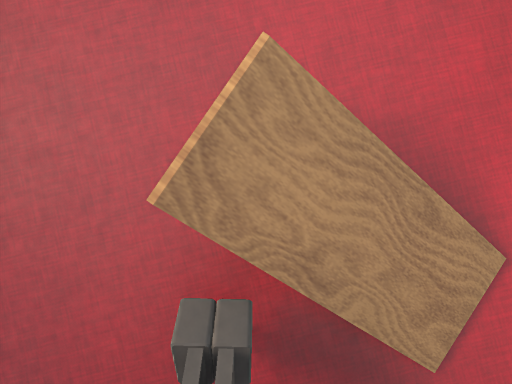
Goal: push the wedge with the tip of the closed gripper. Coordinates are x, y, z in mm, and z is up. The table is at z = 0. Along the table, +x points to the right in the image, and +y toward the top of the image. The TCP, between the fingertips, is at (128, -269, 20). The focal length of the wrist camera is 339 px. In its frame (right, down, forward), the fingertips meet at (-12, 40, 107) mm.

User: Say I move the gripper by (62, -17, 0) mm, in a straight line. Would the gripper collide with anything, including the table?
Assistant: No.

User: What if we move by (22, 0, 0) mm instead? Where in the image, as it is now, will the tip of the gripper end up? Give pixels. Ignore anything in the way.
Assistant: (288, 319)
